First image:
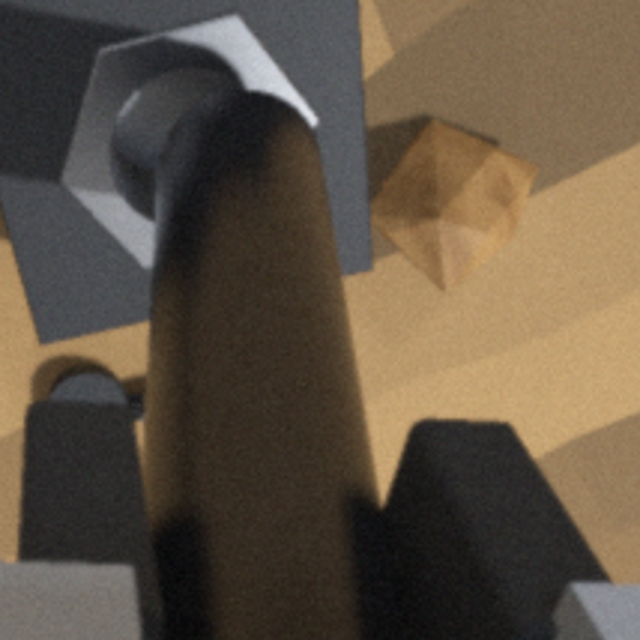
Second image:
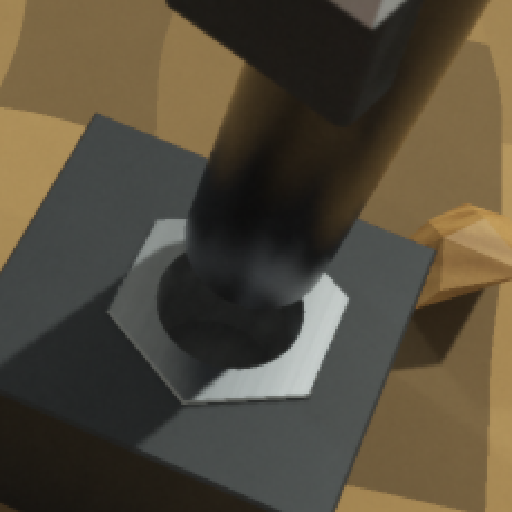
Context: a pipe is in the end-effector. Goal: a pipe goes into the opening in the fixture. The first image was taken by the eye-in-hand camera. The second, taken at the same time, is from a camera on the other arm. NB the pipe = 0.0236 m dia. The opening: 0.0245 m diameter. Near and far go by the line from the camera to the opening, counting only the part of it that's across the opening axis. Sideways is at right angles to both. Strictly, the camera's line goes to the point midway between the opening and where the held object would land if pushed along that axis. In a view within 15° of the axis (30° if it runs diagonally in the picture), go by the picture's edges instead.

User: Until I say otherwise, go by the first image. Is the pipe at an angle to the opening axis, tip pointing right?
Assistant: Yes
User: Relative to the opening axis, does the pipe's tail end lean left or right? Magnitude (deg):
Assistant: Left, 9 deg
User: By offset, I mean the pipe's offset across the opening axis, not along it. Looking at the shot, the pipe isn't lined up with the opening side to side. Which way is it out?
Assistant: Right
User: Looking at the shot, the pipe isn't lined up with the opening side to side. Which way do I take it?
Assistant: Left
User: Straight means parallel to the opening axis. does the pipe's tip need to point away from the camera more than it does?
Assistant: yes
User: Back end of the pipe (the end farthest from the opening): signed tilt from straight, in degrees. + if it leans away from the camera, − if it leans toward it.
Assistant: 4°
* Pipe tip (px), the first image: x=238, y=169
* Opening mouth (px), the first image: x=187, y=151
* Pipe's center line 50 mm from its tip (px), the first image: x=250, y=381
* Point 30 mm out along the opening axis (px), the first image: x=214, y=230
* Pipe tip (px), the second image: x=257, y=240
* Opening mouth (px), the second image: x=230, y=304
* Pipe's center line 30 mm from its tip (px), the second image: x=300, y=151
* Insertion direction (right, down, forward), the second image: [-0.10, 0.53, 0.84]
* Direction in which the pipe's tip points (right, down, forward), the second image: [-0.13, 0.38, 0.91]
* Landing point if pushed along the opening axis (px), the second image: x=246, y=277
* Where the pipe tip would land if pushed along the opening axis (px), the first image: x=227, y=144
